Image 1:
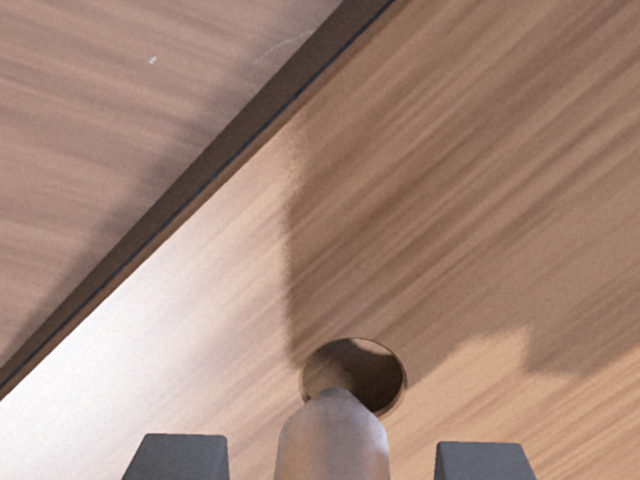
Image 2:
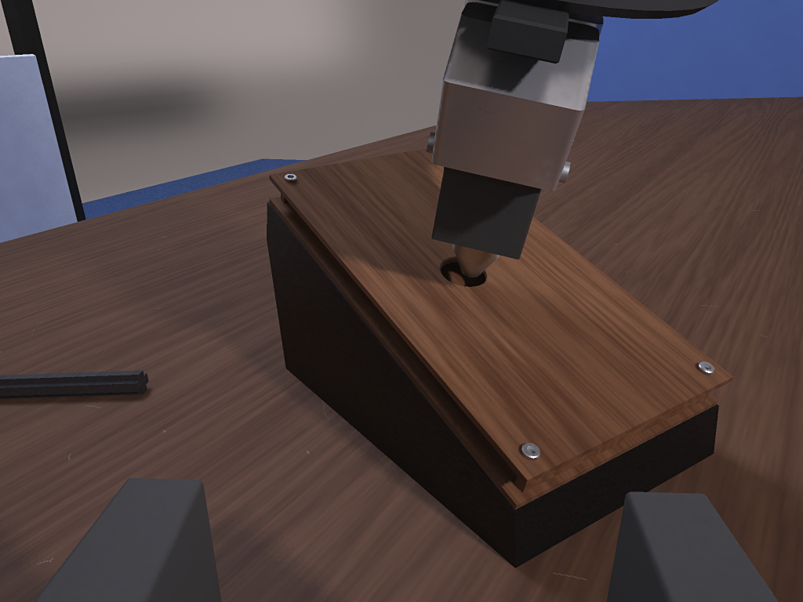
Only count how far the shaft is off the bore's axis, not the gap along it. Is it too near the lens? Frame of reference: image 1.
No
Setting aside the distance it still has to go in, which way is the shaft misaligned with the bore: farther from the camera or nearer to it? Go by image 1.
Farther
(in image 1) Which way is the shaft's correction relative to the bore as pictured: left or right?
Right
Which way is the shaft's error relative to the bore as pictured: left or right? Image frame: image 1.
Left
